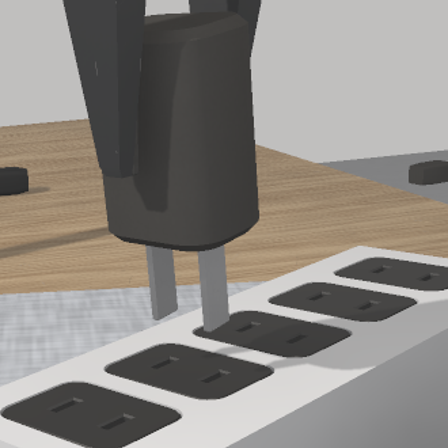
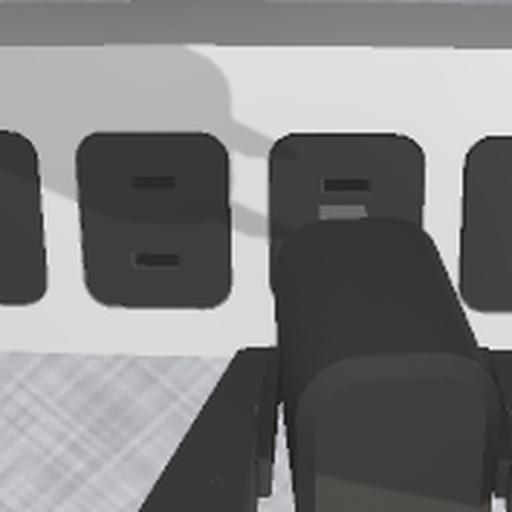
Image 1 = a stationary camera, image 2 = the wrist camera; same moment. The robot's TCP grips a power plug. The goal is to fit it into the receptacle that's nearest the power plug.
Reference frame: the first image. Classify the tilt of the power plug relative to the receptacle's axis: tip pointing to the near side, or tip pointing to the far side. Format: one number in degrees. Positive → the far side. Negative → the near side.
4.9

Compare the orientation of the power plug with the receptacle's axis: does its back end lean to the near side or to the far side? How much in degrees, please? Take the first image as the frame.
Near side, 4.9 degrees
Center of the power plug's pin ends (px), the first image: [190, 321]
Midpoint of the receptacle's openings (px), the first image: [187, 369]
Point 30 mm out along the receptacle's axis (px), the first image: [187, 224]
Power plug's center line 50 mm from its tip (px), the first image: [169, 70]
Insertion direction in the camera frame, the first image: [0.07, 0.95, 0.31]
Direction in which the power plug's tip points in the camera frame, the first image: [0.15, 0.92, 0.37]
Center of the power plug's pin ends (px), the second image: [340, 250]
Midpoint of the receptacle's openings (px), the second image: [345, 225]
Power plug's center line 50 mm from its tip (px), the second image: [388, 432]
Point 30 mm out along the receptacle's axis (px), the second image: [345, 312]
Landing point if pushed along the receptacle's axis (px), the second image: [341, 223]
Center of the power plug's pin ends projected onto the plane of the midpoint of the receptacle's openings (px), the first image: [190, 368]

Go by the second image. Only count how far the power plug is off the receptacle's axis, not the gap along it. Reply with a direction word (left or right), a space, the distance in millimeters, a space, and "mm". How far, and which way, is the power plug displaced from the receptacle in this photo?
left 0.7 mm

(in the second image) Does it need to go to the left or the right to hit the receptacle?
right
